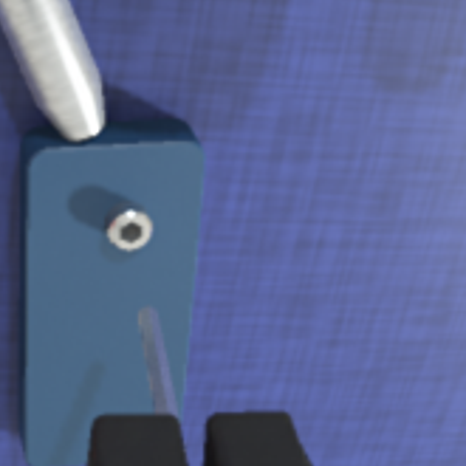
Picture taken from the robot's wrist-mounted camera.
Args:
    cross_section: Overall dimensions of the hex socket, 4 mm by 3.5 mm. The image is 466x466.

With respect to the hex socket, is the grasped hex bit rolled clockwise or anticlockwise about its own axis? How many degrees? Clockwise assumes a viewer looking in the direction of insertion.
Can't tell exactly from this view: somewhere between 9° clockwise and 30° anticlockwise. I'd look again from closer, or from another side.
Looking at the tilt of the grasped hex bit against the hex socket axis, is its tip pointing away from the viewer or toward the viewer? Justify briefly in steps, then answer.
If it were straight, the grasped hex bit would be seen about 37° from end-on
It's seen about 26° from end-on
Its back end leans 37 - 26 = 11° toward the viewer, so its tip points away from the viewer
Answer: Away
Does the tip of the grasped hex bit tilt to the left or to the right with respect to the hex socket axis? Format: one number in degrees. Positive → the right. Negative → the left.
4
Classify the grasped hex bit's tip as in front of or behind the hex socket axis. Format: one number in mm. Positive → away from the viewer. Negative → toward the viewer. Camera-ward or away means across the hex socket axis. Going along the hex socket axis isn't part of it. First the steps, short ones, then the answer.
Tip at (147, 314), hex socket at (131, 232)
Gap along the axis ≈ 12.8 mm
Pushed straight in, it lands at (130, 268)
Its miss has a component of 33.1 px away from the viewer
Scale that way ≈ 5.3 px/mm
Offset = 33.1 / 5.3 = 6.2 mm
Answer: 6.2
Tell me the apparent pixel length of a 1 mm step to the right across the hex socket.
6.5
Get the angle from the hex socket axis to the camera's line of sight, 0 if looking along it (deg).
33°
